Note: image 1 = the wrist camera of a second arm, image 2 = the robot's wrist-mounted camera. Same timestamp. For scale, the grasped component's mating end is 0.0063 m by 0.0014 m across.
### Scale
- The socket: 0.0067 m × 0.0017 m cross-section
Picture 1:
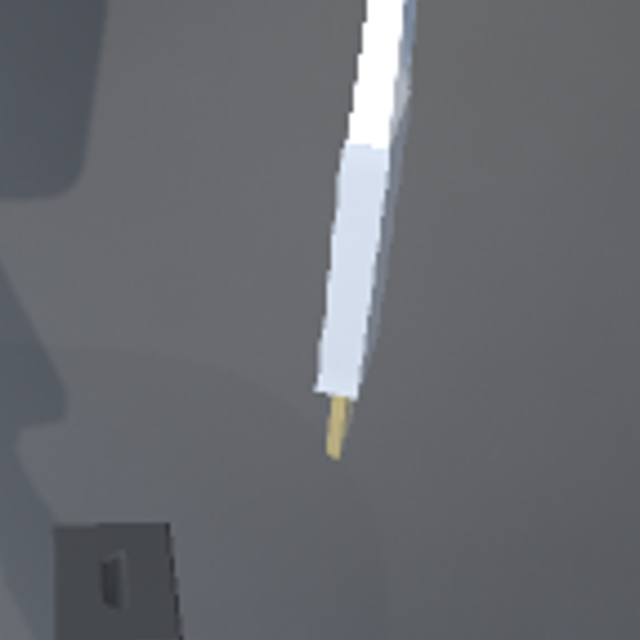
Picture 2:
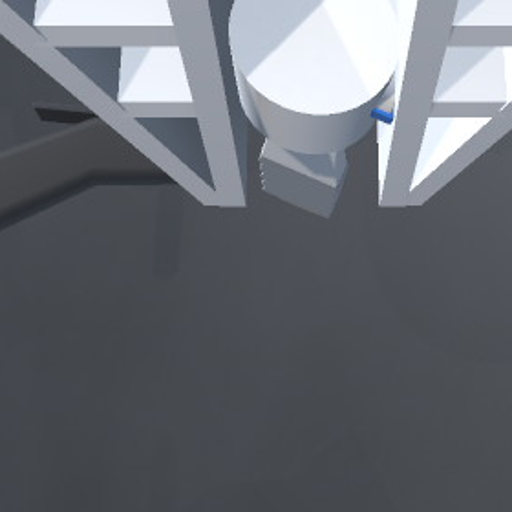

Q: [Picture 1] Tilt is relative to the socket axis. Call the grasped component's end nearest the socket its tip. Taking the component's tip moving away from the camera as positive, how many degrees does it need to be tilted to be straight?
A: -5°
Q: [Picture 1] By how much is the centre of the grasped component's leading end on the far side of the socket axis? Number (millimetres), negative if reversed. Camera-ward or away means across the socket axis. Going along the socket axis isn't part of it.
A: 18.9
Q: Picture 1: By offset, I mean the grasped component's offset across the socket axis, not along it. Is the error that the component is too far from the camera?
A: Yes
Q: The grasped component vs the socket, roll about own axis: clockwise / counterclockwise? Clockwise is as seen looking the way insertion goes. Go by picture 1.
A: Clockwise
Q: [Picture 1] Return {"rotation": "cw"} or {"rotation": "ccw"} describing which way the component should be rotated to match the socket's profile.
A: {"rotation": "ccw"}
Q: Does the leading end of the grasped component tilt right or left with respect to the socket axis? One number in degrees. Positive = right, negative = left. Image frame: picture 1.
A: 0
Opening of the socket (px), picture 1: (114, 580)
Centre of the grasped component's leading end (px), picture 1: (338, 437)
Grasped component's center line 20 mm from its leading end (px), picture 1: (360, 262)
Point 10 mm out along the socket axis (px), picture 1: (114, 489)
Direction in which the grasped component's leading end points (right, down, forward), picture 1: [0.02, 0.76, 0.66]
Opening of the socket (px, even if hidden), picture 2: (197, 52)
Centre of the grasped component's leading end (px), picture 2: (300, 202)
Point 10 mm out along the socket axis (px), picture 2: (198, 33)
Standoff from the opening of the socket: 2.6 mm
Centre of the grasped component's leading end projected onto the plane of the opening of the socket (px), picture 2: (298, 204)
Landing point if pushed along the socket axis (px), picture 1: (335, 459)
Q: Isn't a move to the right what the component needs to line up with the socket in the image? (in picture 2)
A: No
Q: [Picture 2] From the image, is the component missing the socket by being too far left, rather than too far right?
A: No
